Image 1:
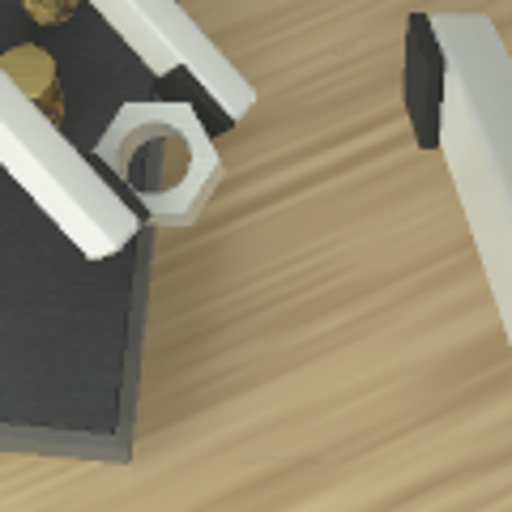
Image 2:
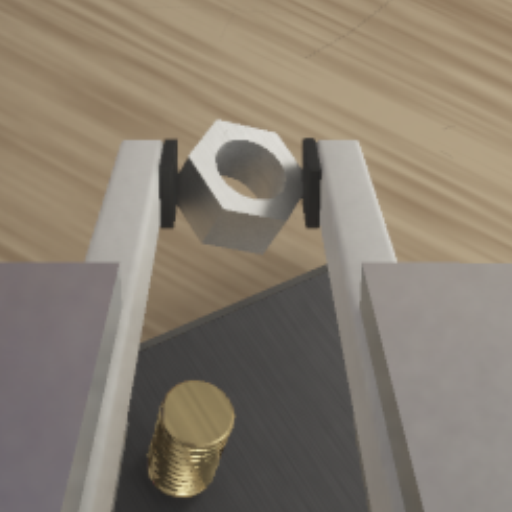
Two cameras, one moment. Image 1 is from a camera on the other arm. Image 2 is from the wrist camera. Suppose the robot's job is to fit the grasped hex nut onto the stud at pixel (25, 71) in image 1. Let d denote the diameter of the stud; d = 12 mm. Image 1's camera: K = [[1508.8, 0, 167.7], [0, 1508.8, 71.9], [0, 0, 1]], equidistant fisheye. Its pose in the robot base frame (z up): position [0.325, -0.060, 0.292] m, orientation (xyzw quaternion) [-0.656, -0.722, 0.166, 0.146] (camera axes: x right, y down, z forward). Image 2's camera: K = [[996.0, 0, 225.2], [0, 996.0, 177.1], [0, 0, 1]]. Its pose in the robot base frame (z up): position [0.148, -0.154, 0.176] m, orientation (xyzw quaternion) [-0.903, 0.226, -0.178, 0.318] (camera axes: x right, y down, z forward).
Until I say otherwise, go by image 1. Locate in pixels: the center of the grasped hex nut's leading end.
(162, 171)

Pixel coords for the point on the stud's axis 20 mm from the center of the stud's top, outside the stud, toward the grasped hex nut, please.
(15, 22)

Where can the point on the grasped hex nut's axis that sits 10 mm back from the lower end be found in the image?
(154, 158)

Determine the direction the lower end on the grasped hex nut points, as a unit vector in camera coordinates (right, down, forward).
[0.15, 0.29, 0.95]

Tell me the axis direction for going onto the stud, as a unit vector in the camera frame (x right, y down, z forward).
[0.01, 0.43, 0.90]

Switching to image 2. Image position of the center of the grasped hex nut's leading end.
(228, 204)

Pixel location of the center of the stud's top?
(198, 411)

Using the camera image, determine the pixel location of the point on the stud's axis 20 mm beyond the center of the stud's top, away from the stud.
(220, 343)

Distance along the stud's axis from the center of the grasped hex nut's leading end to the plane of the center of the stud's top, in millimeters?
9.3 mm

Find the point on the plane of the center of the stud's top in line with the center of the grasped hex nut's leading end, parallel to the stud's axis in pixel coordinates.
(219, 237)

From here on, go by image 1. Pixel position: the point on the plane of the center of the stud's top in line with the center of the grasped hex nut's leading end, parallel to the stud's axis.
(163, 190)

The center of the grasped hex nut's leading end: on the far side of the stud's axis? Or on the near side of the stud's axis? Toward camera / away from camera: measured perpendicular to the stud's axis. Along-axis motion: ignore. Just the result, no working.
Near side

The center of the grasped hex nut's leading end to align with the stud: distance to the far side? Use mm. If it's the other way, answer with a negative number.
27.4

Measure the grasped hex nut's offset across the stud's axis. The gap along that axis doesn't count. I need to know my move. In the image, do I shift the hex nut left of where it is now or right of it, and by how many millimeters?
Left of it, 22.3 mm

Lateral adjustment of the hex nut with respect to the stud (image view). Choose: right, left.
Left

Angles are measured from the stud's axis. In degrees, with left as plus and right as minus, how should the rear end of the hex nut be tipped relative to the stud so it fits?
-9°

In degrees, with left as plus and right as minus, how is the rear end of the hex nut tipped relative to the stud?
+9°

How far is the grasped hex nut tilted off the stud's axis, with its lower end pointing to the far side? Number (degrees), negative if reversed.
7

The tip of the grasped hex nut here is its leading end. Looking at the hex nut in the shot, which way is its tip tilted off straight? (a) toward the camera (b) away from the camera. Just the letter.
b
